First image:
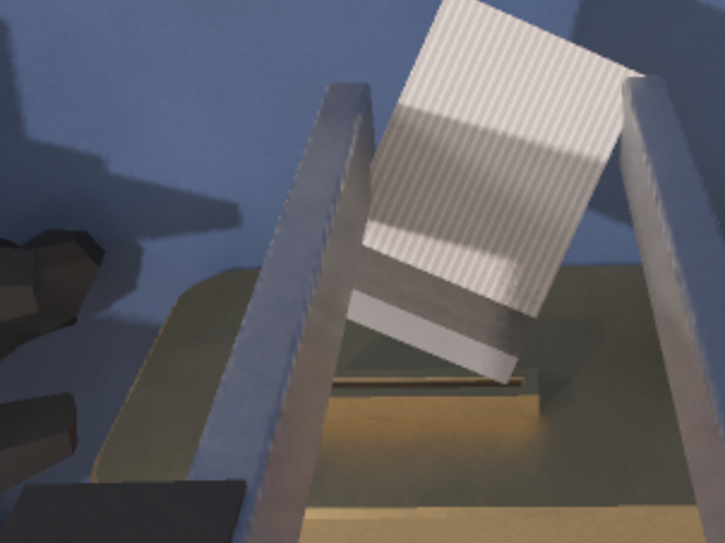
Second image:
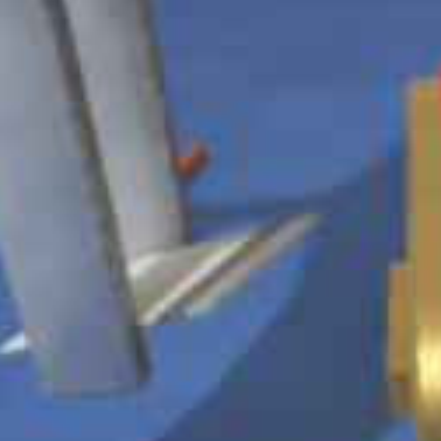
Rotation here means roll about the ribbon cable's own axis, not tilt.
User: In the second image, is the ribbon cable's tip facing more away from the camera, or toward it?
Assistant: toward

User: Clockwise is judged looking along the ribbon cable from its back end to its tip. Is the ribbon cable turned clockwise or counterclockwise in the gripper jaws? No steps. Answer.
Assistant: counterclockwise

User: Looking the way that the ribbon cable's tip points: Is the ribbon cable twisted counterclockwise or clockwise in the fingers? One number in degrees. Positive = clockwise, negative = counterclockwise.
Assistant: -5
